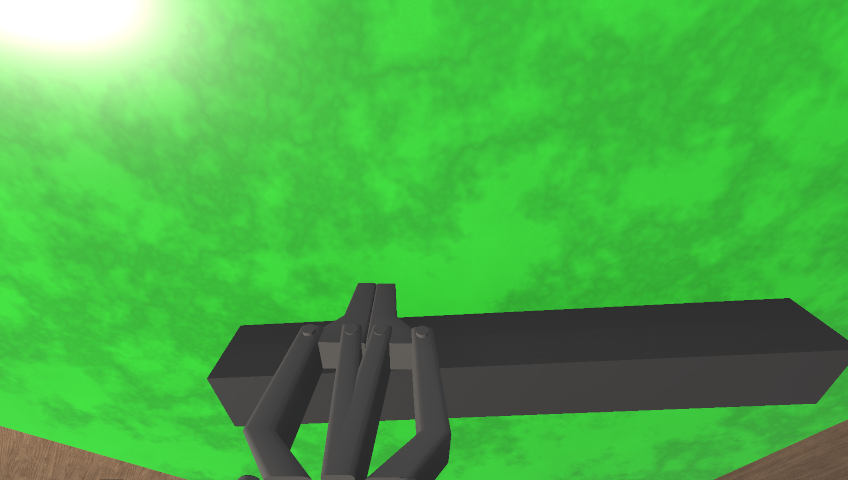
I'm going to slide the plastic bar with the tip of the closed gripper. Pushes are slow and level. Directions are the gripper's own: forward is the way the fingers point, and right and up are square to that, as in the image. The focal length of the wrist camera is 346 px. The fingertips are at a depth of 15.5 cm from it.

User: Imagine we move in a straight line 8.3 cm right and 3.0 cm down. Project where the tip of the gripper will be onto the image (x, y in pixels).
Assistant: (547, 346)

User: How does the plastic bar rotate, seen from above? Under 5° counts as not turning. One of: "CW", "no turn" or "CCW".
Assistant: no turn
